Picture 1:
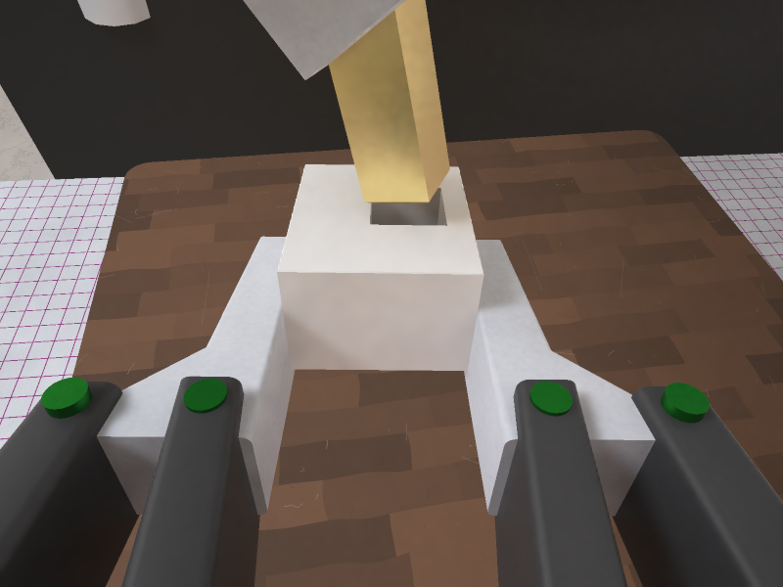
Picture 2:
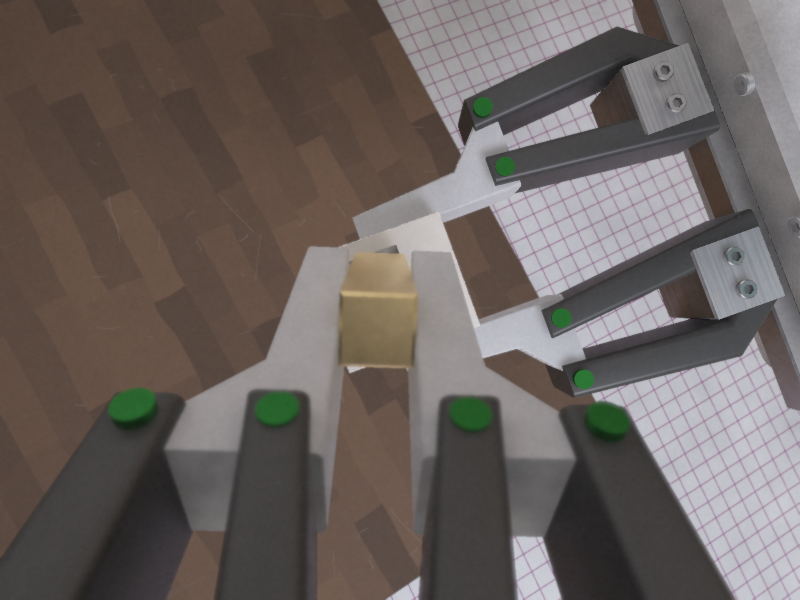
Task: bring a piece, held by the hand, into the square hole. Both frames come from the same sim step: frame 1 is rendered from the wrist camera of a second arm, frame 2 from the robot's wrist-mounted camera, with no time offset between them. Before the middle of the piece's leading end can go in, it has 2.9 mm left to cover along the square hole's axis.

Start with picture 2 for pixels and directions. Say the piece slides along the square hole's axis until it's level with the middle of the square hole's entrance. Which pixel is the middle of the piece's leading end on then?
(379, 277)
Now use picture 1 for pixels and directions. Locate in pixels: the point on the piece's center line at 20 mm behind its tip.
(381, 53)
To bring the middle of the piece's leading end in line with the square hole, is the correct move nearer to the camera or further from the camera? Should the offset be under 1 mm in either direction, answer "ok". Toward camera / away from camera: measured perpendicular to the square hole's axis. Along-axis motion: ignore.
ok
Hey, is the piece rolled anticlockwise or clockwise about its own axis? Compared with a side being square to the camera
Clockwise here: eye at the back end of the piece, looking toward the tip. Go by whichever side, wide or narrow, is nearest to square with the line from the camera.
Clockwise
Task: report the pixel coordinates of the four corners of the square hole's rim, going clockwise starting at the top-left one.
(371, 186), (441, 188), (447, 225), (369, 224)
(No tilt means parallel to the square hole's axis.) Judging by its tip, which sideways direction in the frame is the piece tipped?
Right
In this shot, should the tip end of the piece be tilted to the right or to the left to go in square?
It should be tilted to the left.
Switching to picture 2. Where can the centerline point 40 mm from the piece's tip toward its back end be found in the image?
(377, 319)
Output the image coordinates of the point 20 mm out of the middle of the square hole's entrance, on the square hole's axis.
(378, 270)
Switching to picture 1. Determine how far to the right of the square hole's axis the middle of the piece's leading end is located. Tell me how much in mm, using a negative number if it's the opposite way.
0
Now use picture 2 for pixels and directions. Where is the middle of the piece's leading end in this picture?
(379, 276)
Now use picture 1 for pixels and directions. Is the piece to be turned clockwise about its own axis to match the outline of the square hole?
No
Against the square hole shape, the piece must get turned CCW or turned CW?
CCW
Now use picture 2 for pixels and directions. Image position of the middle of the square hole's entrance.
(380, 277)
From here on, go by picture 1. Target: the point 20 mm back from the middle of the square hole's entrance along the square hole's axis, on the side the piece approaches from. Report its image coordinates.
(413, 75)
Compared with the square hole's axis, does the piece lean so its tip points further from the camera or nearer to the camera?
Nearer
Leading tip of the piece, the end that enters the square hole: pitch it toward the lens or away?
Away
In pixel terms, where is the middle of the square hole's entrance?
(407, 205)
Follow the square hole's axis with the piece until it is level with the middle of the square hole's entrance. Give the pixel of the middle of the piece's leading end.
(407, 204)
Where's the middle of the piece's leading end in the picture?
(408, 188)
